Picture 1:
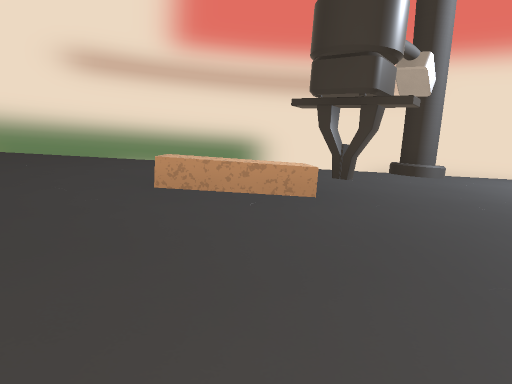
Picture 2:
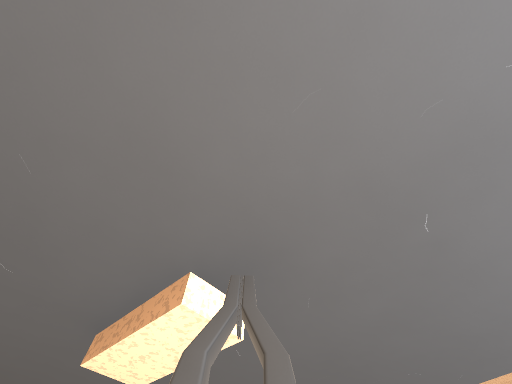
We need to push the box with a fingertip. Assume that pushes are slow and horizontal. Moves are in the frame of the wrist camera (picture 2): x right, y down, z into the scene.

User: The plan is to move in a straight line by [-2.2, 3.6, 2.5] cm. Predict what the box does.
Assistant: It slides, and turns clockwise by about 10° (seen from above).
